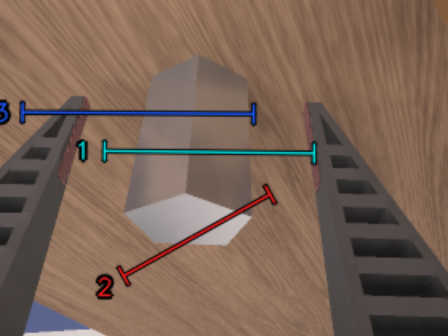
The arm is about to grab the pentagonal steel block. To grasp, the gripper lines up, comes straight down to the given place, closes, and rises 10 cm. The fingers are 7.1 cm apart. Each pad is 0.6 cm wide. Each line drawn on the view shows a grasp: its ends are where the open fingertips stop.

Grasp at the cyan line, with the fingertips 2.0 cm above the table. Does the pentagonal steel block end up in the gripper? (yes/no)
yes
